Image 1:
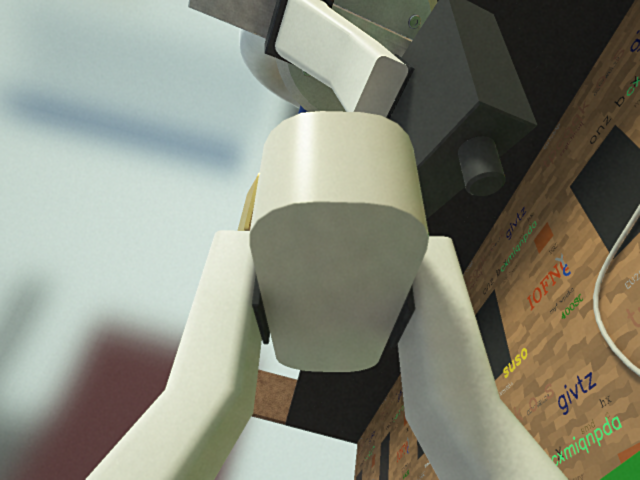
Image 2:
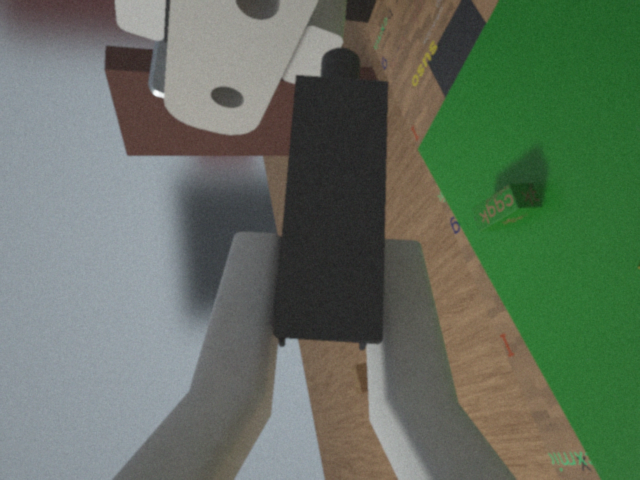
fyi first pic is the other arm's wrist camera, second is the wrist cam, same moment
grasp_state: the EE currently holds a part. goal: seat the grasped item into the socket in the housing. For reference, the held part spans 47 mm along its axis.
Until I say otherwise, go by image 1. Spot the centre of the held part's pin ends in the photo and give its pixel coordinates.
(438, 224)
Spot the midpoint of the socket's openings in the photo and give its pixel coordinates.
(342, 239)
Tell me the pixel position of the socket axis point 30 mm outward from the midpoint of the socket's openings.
(341, 138)
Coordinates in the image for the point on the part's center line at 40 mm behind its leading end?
(416, 97)
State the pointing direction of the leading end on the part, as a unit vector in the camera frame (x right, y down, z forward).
[-0.02, 0.86, -0.52]
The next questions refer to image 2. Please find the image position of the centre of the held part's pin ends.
(335, 104)
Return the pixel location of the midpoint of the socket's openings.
(240, 56)
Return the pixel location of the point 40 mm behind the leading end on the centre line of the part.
(324, 296)
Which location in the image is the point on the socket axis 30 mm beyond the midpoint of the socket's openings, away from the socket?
(225, 195)
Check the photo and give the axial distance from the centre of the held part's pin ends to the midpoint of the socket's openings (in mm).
6.0 mm
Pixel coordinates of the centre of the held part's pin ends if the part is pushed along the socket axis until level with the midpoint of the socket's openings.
(336, 80)
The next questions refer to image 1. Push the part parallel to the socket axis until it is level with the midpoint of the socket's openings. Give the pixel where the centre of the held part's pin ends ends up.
(443, 248)
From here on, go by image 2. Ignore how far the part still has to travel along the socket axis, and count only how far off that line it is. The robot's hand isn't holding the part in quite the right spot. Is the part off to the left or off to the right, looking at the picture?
It's off to the right.
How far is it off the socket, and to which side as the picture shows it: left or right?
19.9 mm to the right
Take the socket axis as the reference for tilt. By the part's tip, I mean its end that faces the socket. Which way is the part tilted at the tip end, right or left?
Right
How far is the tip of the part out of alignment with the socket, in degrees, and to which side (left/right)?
2 degrees, right
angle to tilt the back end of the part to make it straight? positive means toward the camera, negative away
+4°
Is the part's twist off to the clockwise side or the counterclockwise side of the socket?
counterclockwise
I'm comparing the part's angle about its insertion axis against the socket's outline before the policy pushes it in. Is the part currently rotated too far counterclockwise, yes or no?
Yes.
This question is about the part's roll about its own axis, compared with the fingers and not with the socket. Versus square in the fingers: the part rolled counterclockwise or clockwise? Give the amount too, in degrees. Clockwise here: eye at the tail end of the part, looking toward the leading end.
0°
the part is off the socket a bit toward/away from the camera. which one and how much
away, 3.9 mm
